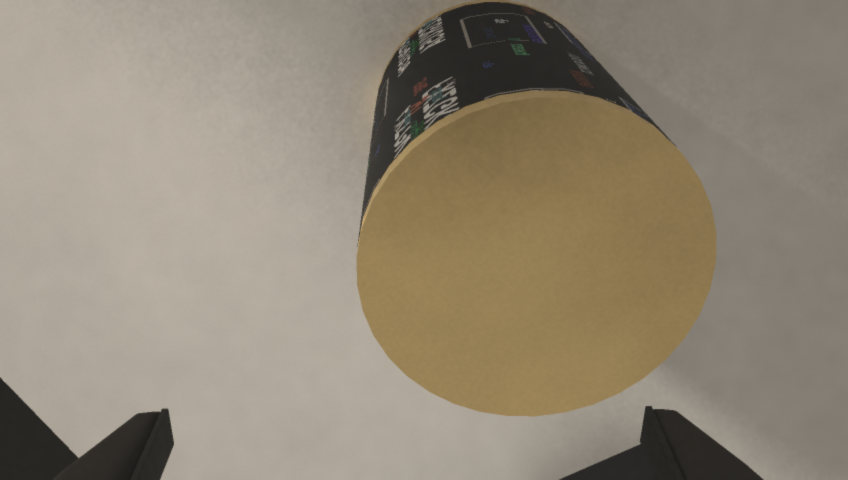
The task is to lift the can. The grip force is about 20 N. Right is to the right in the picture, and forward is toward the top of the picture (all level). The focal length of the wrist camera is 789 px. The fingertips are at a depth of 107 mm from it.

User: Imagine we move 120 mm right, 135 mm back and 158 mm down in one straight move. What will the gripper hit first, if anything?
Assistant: Nothing
